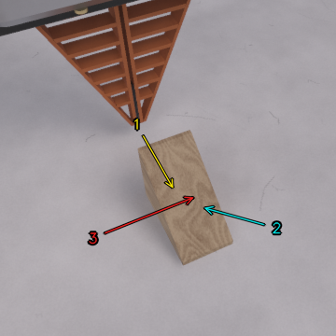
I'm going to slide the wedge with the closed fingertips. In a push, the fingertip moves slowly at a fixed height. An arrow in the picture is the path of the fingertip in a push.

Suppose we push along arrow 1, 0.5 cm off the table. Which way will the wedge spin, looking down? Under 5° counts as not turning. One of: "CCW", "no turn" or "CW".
no turn

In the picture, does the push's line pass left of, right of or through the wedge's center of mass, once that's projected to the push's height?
Through it
